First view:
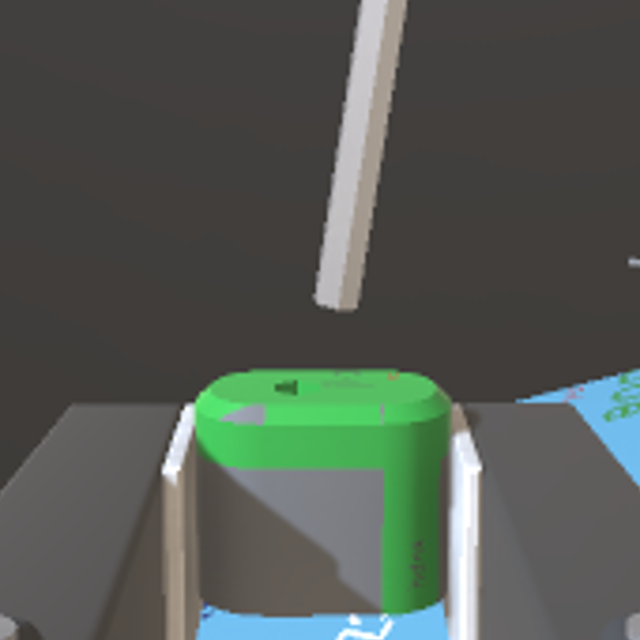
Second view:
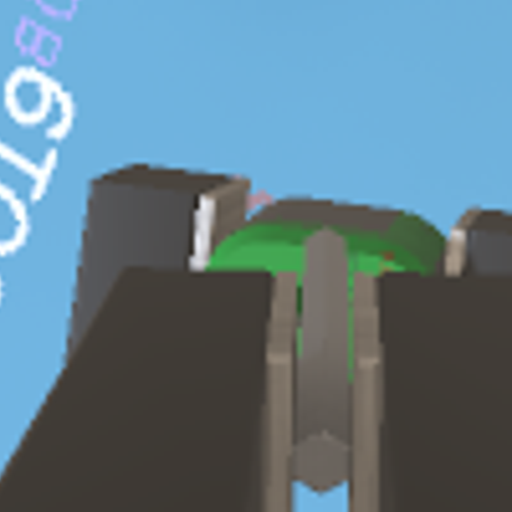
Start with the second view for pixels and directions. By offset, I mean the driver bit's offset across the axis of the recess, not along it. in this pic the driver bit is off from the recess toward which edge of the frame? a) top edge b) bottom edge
a
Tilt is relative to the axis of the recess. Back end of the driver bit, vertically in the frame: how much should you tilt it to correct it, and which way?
2°, up
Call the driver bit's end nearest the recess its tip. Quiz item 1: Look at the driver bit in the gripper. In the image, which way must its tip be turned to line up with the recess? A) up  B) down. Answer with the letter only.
B
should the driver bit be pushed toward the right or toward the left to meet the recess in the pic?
toward the left
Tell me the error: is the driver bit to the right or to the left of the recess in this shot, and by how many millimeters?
To the right, 3.5 millimeters
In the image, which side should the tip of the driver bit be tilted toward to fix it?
Right
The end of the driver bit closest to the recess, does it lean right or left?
It leans left.
